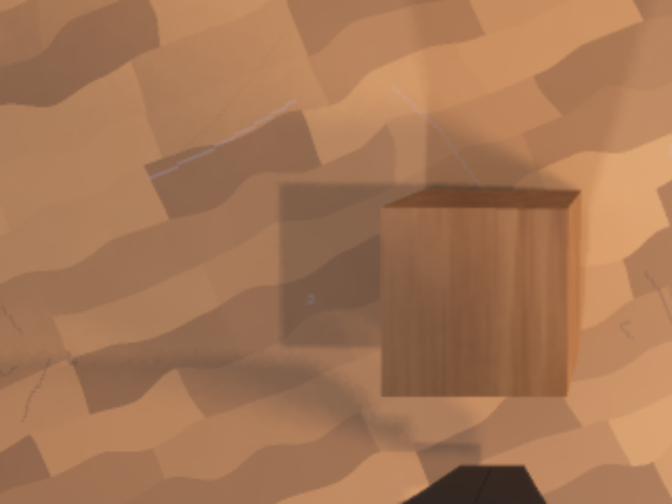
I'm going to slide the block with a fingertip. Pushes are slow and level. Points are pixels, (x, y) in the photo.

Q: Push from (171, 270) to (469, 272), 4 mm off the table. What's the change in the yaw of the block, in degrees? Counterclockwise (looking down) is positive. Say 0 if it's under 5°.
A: 0
